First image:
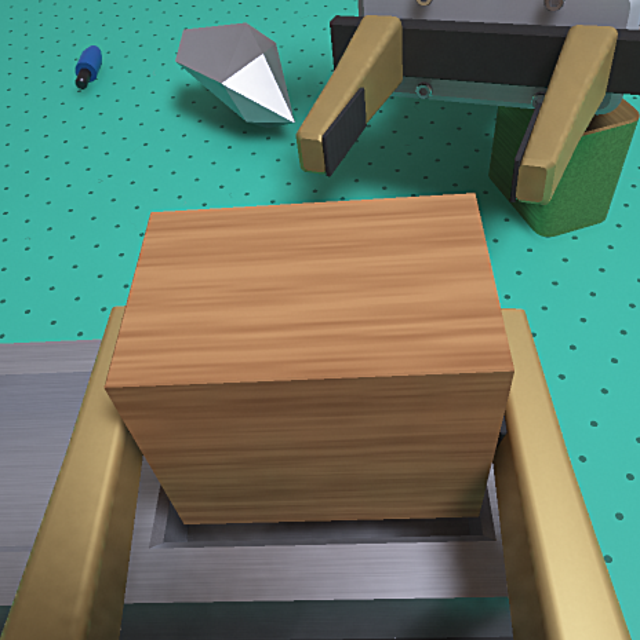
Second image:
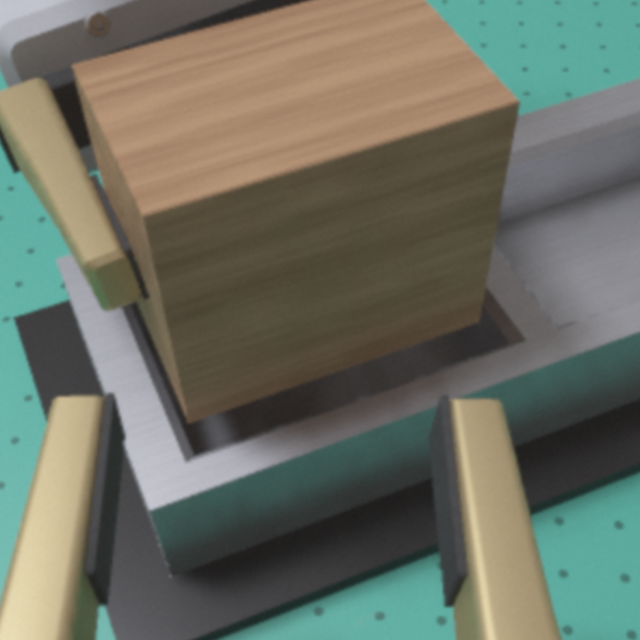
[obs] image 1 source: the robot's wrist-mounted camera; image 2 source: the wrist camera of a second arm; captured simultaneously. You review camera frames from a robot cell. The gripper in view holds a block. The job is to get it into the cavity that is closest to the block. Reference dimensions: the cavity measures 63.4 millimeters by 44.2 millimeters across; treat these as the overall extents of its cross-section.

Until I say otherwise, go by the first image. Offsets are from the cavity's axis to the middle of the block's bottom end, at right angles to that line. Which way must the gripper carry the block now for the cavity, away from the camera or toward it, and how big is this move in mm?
Away from the camera, 1.3 mm.

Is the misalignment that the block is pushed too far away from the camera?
No

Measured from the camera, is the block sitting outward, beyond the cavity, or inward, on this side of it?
Inward

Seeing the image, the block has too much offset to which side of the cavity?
The right

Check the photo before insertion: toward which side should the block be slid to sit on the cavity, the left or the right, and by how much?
The left, 1.9 mm
